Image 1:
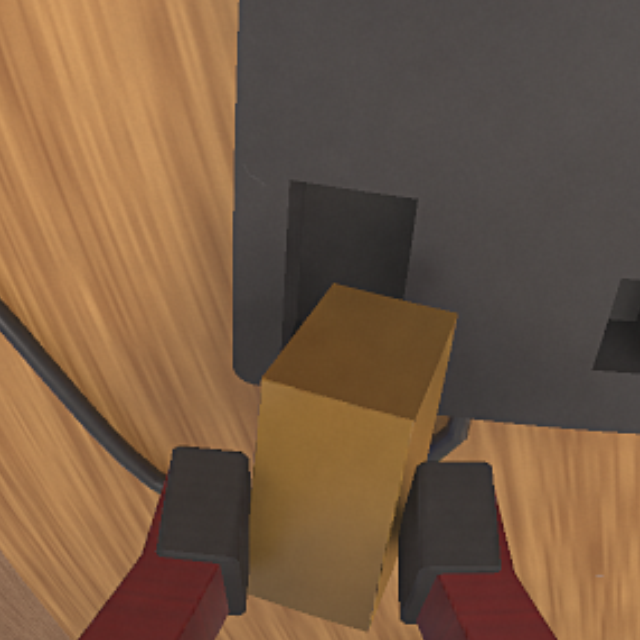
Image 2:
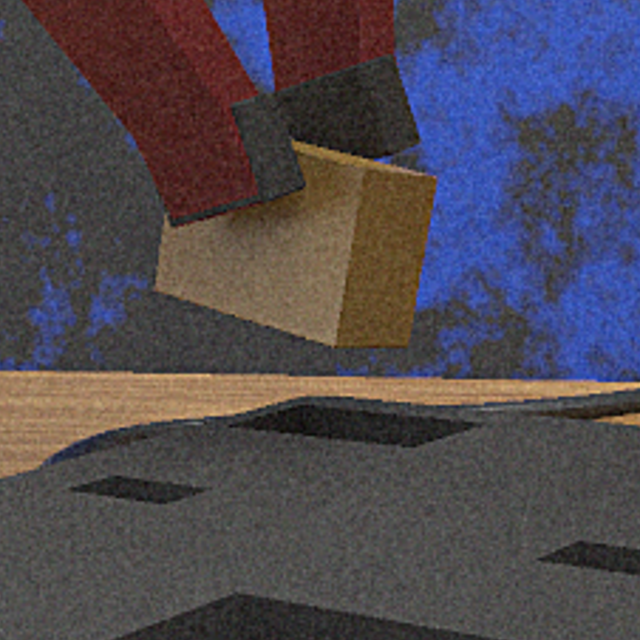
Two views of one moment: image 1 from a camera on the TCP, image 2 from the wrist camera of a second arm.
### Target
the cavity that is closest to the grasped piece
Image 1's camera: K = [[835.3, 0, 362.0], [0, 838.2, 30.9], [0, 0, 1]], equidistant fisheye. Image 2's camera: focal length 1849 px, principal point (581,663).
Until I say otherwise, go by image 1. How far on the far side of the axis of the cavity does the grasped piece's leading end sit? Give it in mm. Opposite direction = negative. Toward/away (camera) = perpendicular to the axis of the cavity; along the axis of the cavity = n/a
6.1
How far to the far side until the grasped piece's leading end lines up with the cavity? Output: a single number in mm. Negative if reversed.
-6.1
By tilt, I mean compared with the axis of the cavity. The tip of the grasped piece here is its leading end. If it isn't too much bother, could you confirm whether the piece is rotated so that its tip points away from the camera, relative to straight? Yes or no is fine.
Yes
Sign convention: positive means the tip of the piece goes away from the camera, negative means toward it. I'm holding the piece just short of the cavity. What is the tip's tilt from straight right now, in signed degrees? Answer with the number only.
10
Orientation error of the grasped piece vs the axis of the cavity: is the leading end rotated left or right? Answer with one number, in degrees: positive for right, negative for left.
10
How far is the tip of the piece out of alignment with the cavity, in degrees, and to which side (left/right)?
10 degrees, right
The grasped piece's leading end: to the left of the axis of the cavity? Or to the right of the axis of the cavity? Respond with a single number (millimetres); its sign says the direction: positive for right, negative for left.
9.3
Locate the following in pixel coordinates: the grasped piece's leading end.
(376,407)
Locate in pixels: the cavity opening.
(343,293)
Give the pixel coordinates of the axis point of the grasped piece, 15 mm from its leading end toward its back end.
(348,462)
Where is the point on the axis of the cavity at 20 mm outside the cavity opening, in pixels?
(322,371)
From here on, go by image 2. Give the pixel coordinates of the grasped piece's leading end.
(280,319)
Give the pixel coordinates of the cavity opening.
(353,424)
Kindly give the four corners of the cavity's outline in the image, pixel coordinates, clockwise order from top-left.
(223,426), (301,404), (486,423), (412,448)
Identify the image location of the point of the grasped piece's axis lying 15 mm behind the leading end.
(294,230)
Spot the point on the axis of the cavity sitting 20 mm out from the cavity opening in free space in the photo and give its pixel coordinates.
(345,309)
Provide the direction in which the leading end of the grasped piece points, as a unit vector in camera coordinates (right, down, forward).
[-0.20, 0.94, 0.29]
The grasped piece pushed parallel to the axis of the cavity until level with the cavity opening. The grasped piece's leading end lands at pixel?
(290,431)
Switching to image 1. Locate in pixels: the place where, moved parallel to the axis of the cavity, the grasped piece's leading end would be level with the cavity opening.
(390,330)
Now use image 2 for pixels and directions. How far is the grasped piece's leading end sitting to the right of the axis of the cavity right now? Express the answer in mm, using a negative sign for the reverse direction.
-11.0
